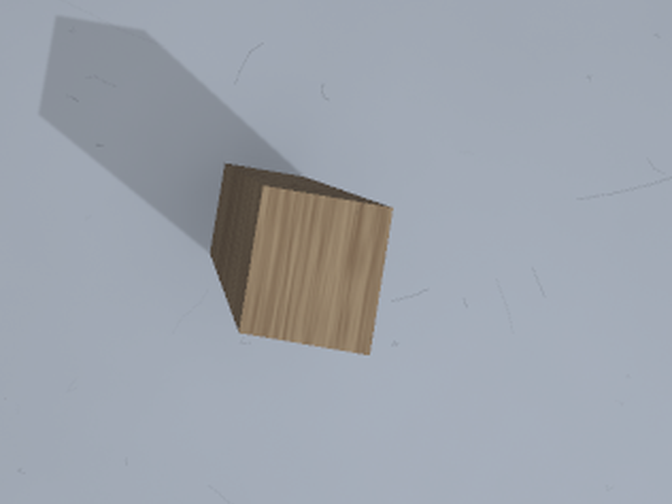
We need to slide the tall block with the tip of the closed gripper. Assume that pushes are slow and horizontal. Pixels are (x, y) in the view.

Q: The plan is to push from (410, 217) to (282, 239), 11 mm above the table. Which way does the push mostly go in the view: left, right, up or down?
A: left

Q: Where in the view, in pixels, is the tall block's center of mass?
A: (279, 236)

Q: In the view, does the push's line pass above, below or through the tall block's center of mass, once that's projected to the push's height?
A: Below it

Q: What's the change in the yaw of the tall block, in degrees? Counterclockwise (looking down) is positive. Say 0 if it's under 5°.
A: -13
